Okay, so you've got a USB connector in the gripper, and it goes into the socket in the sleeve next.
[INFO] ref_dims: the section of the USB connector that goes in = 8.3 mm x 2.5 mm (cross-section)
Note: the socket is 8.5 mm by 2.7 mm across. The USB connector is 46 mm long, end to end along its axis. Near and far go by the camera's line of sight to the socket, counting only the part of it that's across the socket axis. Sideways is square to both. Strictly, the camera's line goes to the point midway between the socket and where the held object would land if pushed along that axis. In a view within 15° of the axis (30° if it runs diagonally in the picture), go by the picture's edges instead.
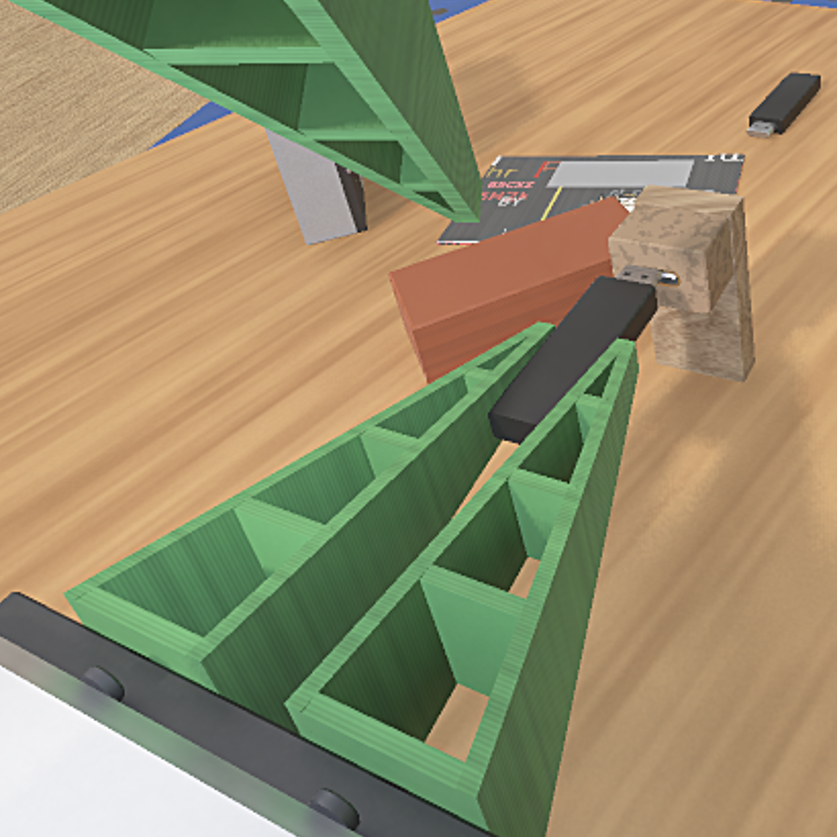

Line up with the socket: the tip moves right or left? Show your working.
Tip at x=643, y=271, socket at x=658, y=276
Gap along the axis ≈ 0.2 mm
Pushed straight in, it lands at x=644, y=270
Its miss has a component of 14.8 px left
Scale that way ≈ 5.11 px/mm
Offset = 14.8 / 5.11 = 2.9 mm
Answer: right
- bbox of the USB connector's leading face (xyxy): [625, 263, 663, 278]
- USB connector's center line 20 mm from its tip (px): x=597, y=333
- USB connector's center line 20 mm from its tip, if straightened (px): x=597, y=333
